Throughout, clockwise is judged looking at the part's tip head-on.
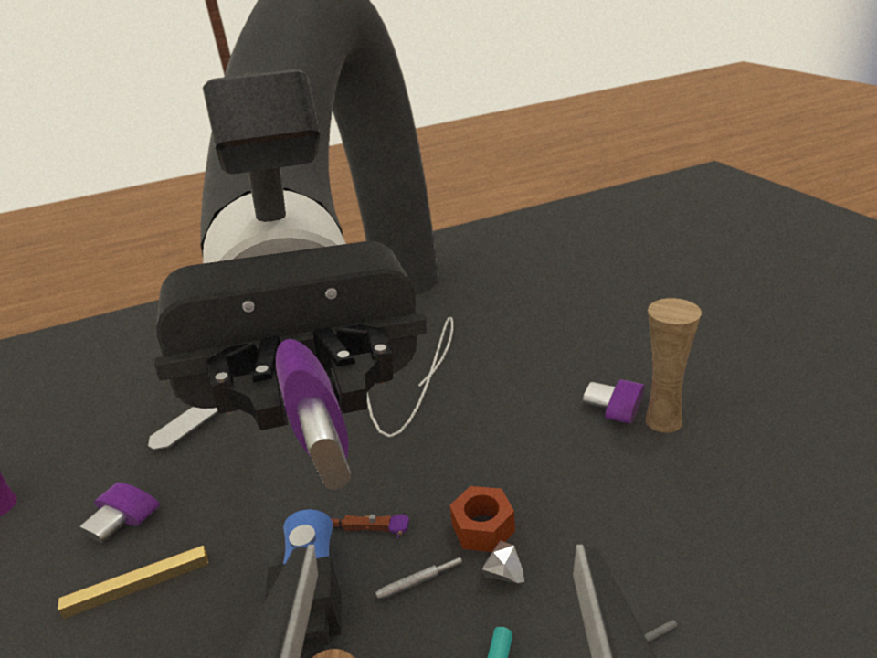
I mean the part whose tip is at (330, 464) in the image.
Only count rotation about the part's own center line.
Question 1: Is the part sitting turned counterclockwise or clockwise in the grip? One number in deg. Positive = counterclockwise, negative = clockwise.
12
